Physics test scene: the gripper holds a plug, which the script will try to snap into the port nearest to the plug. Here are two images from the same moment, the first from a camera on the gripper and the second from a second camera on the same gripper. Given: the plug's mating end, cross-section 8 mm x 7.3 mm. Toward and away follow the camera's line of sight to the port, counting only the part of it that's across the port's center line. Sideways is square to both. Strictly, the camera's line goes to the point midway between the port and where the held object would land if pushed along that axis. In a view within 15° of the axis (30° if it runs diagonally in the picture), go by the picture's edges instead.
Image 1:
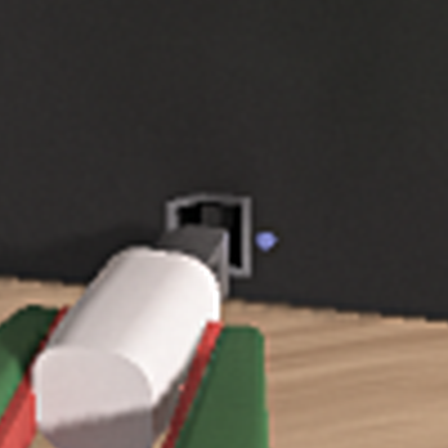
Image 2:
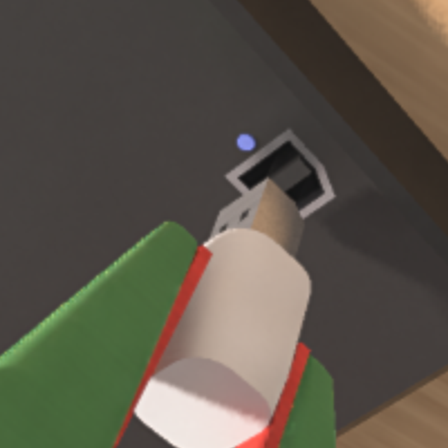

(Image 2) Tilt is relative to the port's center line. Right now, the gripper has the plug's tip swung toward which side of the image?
Left
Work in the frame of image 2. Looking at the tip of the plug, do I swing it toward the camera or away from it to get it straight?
Away
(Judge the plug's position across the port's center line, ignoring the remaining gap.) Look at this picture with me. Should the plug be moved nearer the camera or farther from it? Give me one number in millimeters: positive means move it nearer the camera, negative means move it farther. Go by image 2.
+0.8 mm
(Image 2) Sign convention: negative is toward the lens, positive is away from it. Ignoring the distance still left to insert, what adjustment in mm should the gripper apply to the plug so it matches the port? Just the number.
-0.8
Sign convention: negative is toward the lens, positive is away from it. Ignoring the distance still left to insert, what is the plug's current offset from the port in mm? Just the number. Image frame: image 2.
0.8
